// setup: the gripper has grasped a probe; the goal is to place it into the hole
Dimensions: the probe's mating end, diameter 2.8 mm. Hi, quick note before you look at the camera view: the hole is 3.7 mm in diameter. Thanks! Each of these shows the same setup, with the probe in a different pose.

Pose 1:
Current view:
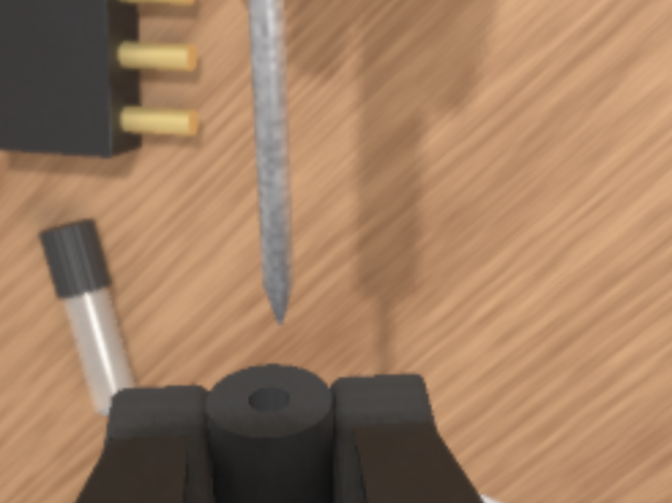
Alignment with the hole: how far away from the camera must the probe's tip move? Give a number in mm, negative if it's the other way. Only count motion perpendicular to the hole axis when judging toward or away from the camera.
-2.9
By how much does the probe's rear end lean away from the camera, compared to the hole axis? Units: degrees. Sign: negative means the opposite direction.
0.0
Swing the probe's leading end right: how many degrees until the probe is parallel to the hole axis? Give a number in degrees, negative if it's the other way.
0.0

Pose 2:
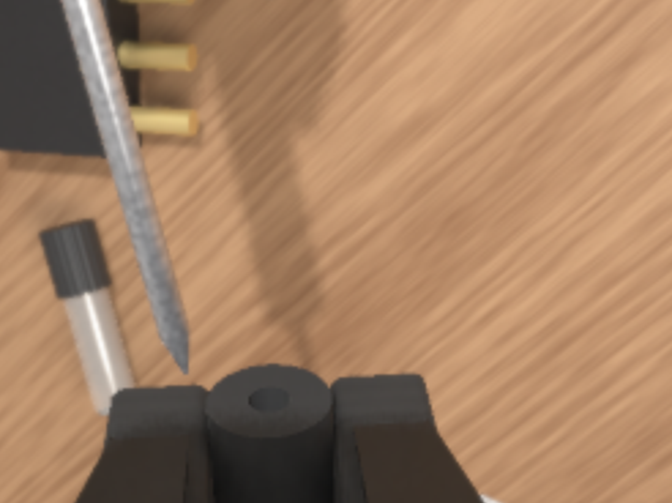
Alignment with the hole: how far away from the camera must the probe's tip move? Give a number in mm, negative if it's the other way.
-2.7
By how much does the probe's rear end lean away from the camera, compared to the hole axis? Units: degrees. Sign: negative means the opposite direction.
5.0
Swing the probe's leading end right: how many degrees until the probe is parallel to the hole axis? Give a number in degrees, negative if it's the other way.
-9.5

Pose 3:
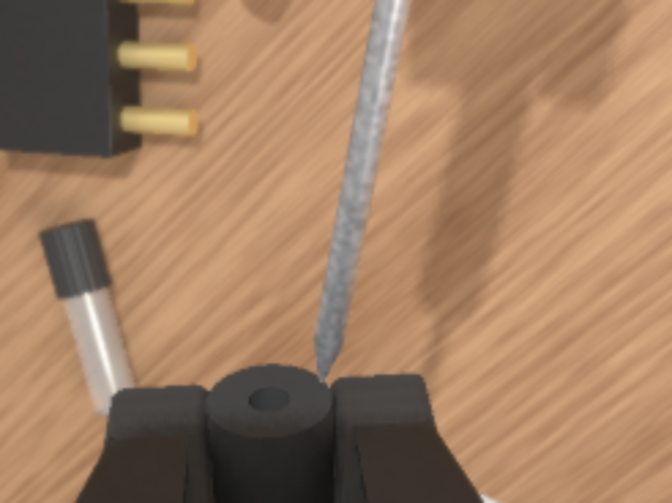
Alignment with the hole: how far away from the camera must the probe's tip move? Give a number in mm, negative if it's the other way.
-2.1
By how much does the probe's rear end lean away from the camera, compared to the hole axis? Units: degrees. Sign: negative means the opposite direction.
3.6
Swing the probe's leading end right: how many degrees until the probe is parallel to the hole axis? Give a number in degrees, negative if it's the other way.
10.6

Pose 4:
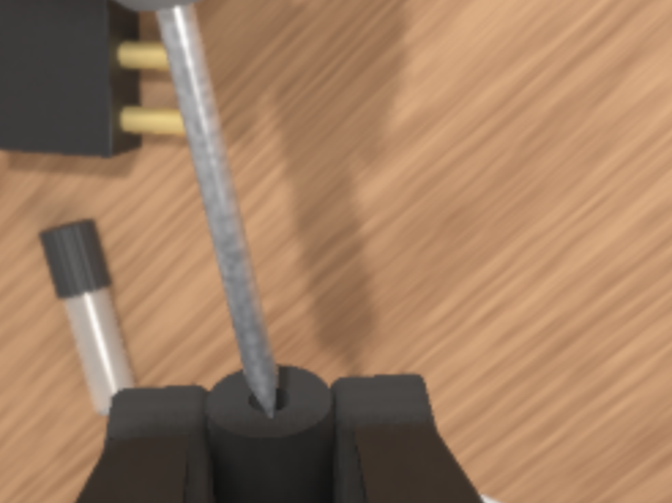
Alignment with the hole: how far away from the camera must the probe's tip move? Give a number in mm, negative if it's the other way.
2.8
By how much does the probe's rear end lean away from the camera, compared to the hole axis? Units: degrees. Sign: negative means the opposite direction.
3.1
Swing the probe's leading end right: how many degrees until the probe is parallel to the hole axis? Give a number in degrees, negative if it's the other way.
-8.8

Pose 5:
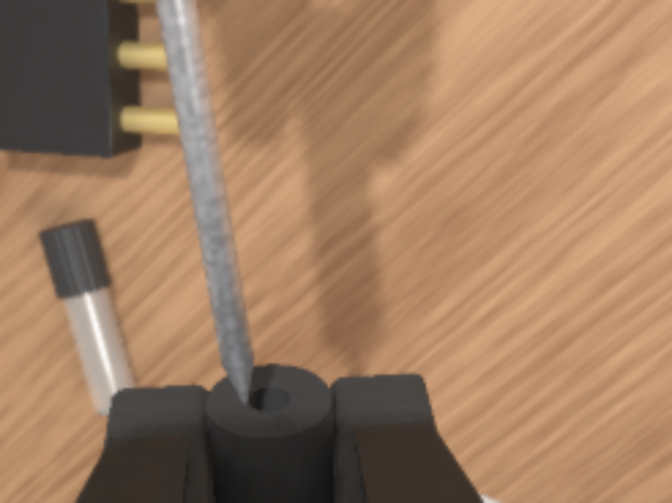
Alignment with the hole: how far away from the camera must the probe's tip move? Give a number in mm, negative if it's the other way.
3.6
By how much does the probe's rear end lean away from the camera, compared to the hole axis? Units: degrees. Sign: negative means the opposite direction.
-0.1
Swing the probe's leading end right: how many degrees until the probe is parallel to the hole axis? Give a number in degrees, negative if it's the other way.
-5.0
